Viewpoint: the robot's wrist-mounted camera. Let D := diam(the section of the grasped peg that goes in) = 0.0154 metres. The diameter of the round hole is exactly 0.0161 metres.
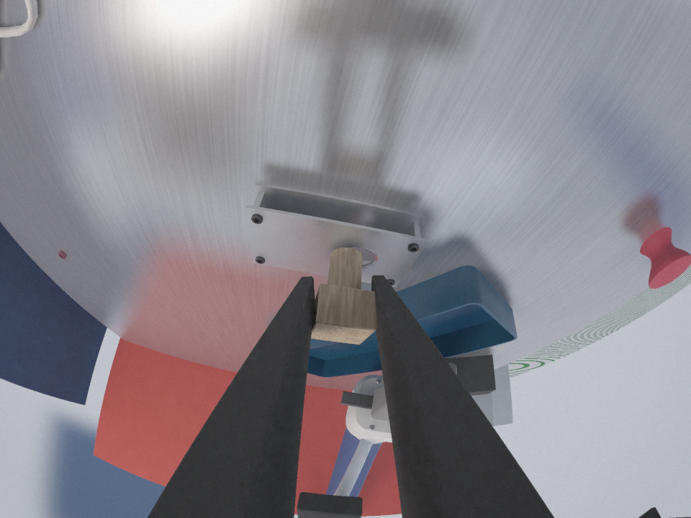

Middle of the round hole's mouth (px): (359, 258)
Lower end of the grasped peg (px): (346, 256)
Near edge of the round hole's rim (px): (360, 248)
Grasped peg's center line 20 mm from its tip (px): (343, 293)
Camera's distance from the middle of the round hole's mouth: 14.2 cm
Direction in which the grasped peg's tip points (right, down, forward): [0.07, -0.85, 0.53]
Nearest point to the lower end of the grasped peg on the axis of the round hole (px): (358, 261)
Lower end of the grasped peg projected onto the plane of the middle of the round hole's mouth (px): (346, 252)

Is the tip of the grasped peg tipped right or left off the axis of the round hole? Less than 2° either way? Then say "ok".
ok

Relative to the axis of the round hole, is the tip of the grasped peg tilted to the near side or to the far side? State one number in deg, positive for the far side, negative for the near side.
-3

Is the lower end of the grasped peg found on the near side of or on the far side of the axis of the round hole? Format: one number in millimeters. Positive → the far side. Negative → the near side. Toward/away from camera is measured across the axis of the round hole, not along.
-4
